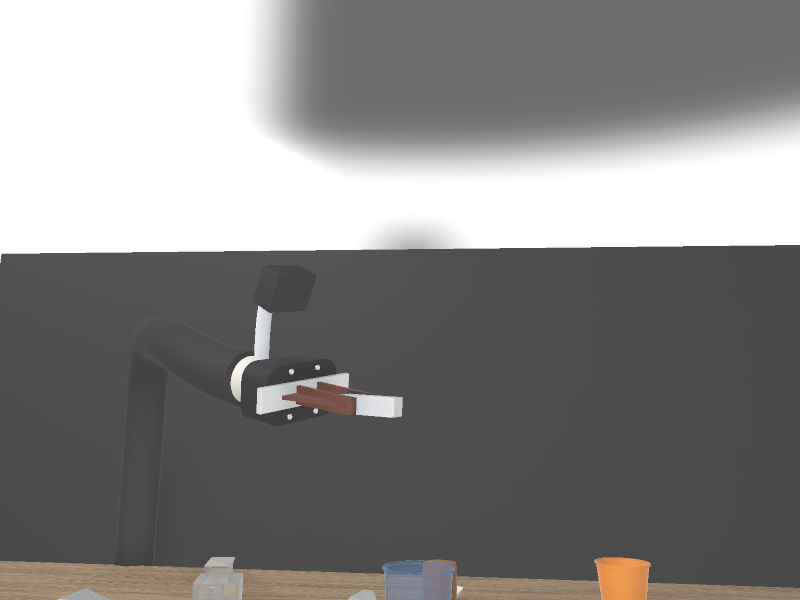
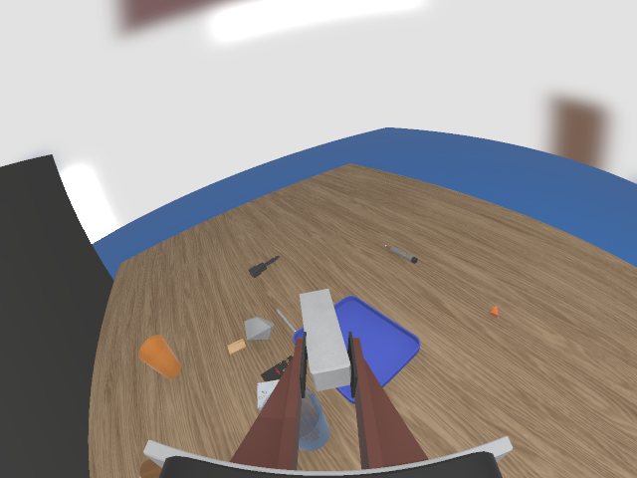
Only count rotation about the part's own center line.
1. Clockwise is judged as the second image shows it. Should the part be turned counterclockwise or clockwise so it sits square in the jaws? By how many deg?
clockwise, 7°
